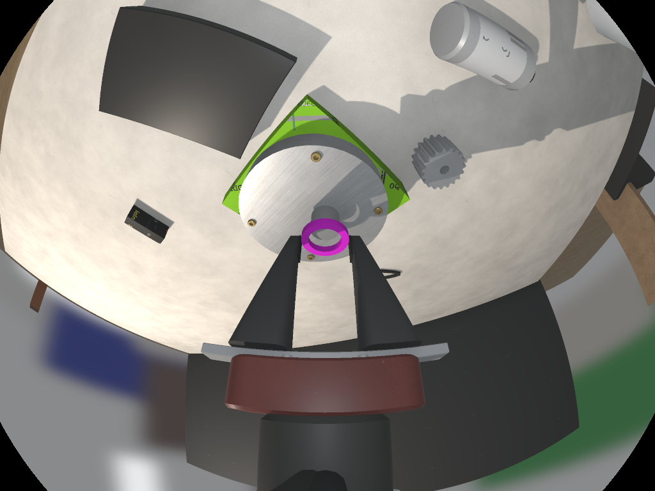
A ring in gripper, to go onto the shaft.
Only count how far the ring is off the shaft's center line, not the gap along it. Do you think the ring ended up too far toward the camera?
No
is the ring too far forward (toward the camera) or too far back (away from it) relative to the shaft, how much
too far back, 4 mm
